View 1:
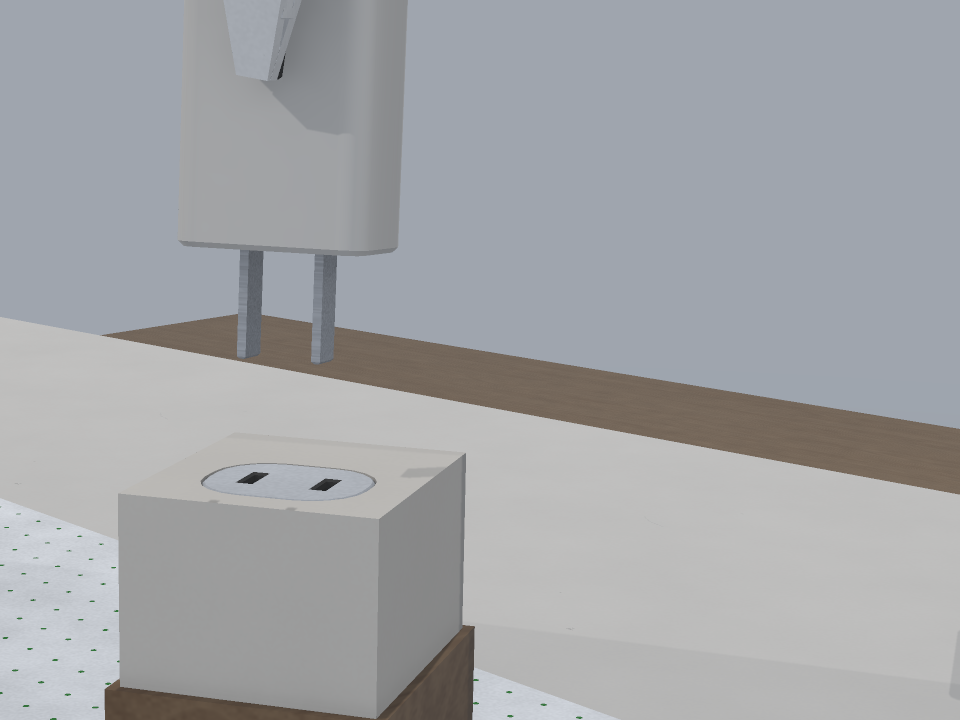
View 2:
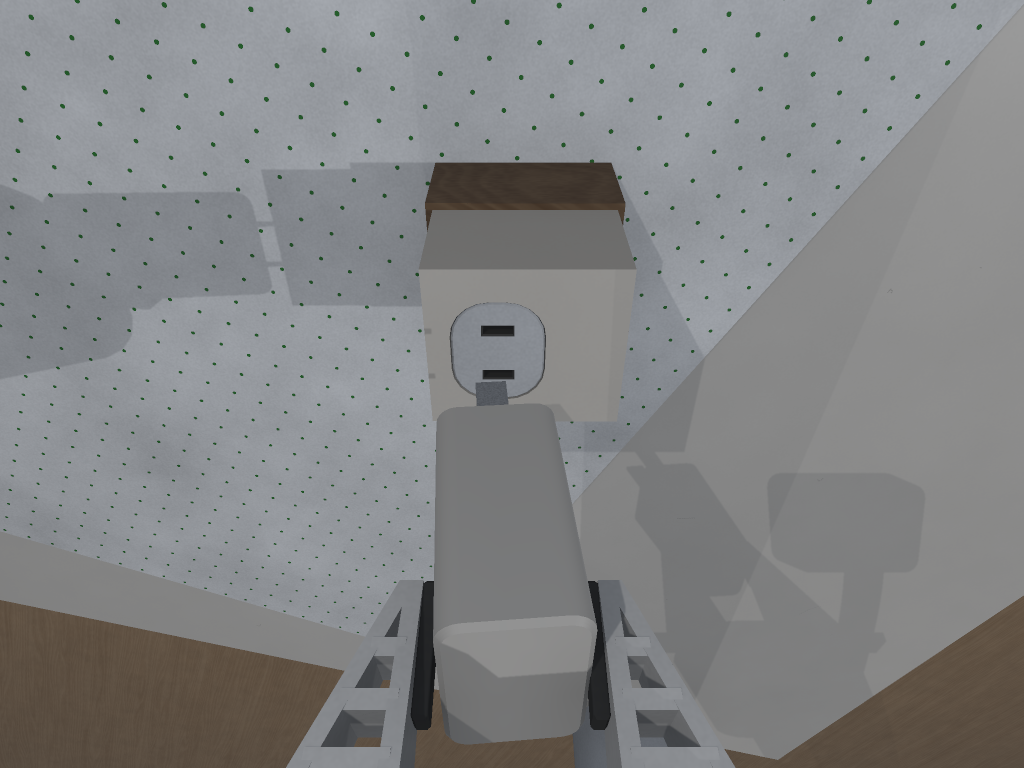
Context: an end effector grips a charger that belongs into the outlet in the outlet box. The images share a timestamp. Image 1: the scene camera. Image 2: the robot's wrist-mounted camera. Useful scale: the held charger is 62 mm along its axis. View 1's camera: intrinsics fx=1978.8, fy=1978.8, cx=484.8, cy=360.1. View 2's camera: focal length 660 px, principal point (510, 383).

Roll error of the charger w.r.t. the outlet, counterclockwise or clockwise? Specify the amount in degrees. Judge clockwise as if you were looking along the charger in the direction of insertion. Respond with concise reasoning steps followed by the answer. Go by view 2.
Across its tip, its midline runs from (476, 407) to (505, 406)
Matched to the outlet, that would run from (476, 407) to (505, 406)
So it's rolled about 0°
Answer: 0°

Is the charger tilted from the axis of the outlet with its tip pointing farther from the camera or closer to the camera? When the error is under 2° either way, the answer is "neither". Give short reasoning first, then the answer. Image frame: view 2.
If it were straight, the charger would be seen about 40° from end-on
It's seen about 40° from end-on
Its tail end leans 40 - 40 = 0°
Answer: neither

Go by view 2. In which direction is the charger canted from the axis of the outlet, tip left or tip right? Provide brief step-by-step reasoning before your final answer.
Tip at (491, 407)
50 mm back along its center line: (509, 613)
If it were straight, that would be at (483, 614)
The difference has a component of 25.7 px right
At about 6.5 px/mm, that's 25.7 / 6.5 = 4.0 mm
Its tail end leans asin(4.0 / 50) = 5° that way, so its tip points left
Answer: Left
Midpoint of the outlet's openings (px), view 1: (289, 481)
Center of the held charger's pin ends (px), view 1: (285, 359)
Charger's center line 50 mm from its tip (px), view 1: (295, 46)
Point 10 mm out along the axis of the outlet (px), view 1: (289, 421)
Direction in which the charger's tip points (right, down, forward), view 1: [-0.04, 0.99, 0.11]
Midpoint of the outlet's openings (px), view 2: (498, 353)
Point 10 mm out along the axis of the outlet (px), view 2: (497, 378)
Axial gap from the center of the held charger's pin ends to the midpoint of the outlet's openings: 20.4 mm
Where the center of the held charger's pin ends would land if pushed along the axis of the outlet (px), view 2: (493, 352)
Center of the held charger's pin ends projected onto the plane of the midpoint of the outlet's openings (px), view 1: (284, 482)

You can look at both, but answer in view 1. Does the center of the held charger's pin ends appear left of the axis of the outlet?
Yes

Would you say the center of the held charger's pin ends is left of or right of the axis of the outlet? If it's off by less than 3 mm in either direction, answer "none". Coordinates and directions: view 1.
none
